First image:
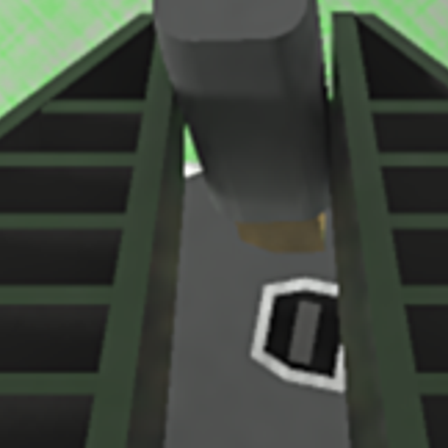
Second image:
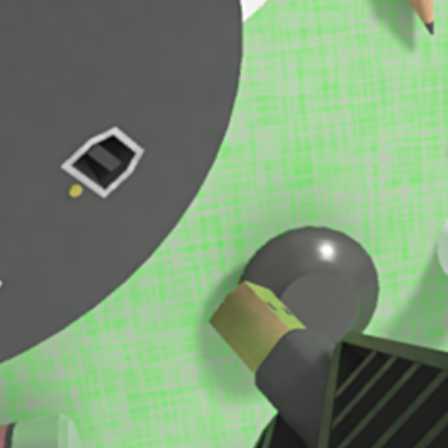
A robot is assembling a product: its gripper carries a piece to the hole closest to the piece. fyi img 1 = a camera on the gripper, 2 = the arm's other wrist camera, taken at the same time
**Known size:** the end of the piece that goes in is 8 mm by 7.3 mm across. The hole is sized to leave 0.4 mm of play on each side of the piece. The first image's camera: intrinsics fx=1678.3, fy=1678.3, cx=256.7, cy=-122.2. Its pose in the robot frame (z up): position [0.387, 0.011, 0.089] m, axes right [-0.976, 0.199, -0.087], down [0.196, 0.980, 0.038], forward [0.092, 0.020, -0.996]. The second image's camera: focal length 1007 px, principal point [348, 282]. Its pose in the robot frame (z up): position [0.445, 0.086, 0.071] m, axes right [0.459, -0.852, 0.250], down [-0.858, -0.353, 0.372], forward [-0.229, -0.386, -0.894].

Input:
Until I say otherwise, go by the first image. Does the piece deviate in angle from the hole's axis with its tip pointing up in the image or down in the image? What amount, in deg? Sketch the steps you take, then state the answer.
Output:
Tip at [282, 208]
30 mm back along its center line: [254, 82]
If it were straight, that would be at [294, 86]
The difference has a component of 5.1 px up in the image
At about 13.08 px/mm, that's 5.1 / 13.08 = 0.4 mm
Its rear end leans asin(0.4 / 30) = 1° that way, so its tip points down in the image
Answer: Down, 1°

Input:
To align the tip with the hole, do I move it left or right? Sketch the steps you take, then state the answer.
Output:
Tip at [282, 208], hole at [304, 330]
Gap along the axis ≈ 37.5 mm
Pushed straight in, it lands at [272, 311]
Its miss has a component of 32.2 px left
Scale that way ≈ 9.32 px/mm
Offset = 32.2 / 9.32 = 3.5 mm
Answer: Right

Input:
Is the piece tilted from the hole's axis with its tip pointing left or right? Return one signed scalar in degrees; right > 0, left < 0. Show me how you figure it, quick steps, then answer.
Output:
Tip at [282, 208]
30 mm back along its center line: [254, 82]
If it were straight, that would be at [294, 86]
The difference has a component of 40.0 px left
At about 13.89 px/mm, that's 40.0 / 13.89 = 2.9 mm
Its rear end leans asin(2.9 / 30) = 6° that way, so its tip points right
Answer: 6

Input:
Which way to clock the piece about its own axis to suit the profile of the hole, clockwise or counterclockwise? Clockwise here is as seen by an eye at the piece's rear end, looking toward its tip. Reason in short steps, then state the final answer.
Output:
Across its tip, its midline runs from [241, 209] to [324, 207]
Matched to the hole, that would run from [242, 202] to [323, 215]
So it's rolled about 11° counterclockwise
Answer: Clockwise

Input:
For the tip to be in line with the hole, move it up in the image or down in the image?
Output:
Down
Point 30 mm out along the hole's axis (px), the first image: [318, 255]
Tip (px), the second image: [240, 305]
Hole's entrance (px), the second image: [106, 160]
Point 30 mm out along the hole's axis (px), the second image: [191, 284]
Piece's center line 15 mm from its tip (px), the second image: [303, 373]
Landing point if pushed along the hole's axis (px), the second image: [128, 148]

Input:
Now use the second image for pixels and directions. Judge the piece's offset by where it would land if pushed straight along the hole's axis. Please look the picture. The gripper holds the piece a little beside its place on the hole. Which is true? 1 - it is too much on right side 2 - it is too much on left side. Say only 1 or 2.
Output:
1

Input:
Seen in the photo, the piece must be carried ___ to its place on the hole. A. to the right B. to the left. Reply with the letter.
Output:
B

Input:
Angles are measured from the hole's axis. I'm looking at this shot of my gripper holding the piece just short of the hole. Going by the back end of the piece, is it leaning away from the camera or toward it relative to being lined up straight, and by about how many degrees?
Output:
Toward the camera, 2°

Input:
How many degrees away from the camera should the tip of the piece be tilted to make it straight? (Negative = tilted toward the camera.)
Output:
-2°
